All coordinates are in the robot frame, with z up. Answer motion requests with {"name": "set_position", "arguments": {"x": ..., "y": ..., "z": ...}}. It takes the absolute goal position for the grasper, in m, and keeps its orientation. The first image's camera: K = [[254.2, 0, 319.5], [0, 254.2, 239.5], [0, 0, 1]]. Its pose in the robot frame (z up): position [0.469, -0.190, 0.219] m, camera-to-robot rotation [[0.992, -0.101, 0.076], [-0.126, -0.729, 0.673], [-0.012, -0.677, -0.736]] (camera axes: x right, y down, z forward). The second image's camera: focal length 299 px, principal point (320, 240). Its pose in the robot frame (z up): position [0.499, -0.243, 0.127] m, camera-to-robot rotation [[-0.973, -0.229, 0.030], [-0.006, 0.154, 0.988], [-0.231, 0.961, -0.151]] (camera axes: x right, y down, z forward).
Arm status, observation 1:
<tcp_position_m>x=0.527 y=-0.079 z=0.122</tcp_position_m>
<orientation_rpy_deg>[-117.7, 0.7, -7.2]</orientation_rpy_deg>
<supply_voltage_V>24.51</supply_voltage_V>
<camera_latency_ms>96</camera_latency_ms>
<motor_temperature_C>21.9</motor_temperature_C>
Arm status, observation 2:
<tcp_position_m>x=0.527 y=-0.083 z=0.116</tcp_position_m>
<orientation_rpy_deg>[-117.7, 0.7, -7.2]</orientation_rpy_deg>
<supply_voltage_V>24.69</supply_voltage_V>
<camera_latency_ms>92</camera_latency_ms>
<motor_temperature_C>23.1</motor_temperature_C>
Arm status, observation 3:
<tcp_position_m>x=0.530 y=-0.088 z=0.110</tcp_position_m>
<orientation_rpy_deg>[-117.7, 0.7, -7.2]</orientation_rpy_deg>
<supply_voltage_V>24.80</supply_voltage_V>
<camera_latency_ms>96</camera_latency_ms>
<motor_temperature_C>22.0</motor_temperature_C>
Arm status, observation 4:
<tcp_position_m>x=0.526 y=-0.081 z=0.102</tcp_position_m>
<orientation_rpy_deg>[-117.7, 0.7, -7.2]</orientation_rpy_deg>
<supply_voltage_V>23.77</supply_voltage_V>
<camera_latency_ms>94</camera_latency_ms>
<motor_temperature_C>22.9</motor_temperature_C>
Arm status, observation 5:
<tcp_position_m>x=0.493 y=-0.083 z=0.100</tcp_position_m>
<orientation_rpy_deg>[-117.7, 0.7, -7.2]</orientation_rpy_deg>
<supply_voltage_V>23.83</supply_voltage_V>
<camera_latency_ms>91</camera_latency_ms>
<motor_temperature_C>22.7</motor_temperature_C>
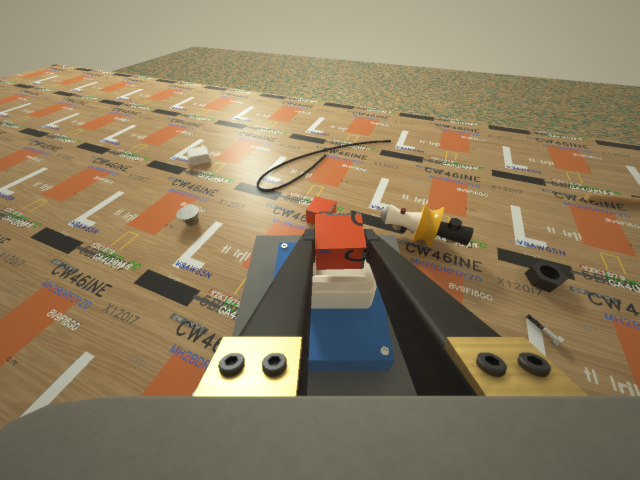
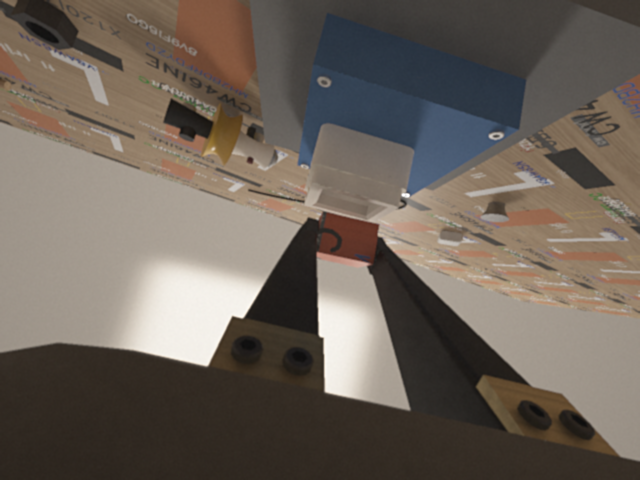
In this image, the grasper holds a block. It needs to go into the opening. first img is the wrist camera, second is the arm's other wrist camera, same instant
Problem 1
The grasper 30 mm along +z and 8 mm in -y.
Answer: {"name": "set_position", "arguments": {"x": 0.493, "y": -0.091, "z": 0.130}}

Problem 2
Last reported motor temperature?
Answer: 22.7 C

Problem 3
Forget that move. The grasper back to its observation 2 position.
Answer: {"name": "set_position", "arguments": {"x": 0.527, "y": -0.083, "z": 0.116}}
